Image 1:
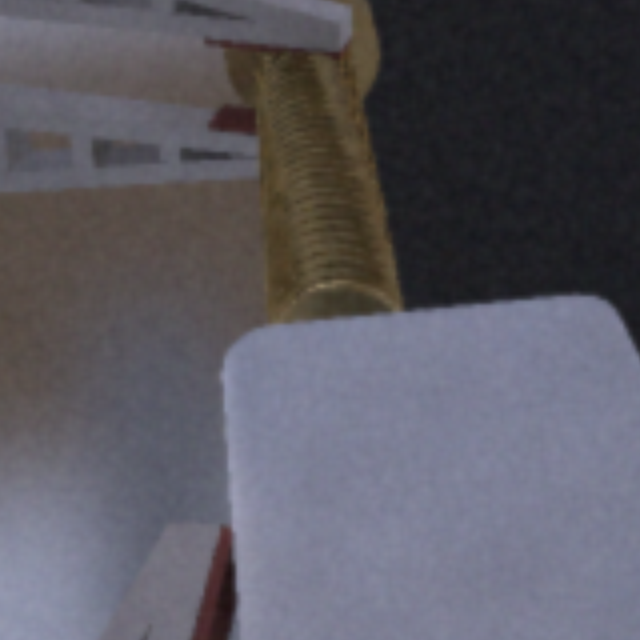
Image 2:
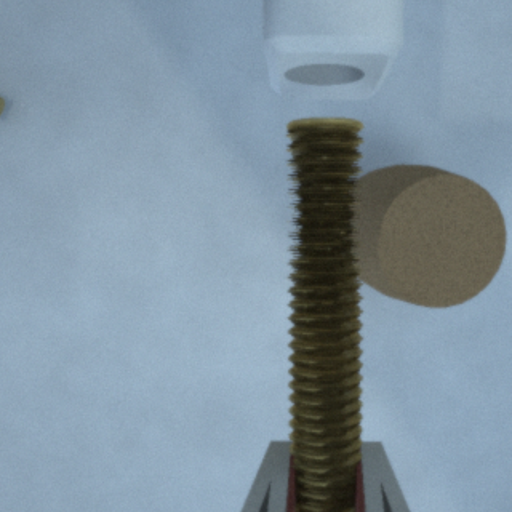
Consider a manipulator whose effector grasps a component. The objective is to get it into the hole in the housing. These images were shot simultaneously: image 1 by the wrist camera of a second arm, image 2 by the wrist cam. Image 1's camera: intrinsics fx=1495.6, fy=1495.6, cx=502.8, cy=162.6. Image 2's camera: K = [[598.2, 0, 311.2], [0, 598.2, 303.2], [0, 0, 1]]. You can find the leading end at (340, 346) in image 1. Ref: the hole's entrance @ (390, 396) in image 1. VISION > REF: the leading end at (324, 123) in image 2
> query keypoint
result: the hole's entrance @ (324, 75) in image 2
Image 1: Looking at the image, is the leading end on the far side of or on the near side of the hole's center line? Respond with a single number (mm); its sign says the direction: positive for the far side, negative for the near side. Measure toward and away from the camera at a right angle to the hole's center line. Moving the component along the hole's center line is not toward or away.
-1
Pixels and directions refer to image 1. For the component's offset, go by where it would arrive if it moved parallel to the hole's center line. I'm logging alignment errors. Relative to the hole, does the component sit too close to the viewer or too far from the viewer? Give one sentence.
It sits too close to the viewer.
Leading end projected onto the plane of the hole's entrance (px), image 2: (324, 69)
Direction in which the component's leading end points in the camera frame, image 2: [-0.01, -0.99, -0.15]
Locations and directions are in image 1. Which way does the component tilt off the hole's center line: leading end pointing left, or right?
Left
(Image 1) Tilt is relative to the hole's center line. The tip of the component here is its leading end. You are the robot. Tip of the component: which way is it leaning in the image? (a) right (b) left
b
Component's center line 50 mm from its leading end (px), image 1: (315, 151)
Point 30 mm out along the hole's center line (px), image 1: (357, 255)
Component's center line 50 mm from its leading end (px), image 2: (325, 368)
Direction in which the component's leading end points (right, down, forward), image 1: [0.17, 0.44, -0.88]
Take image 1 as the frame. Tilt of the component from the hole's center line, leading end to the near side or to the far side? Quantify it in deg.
Near side, 1 degree
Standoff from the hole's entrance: 10 mm
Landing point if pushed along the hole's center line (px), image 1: (350, 400)
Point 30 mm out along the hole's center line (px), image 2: (324, 223)
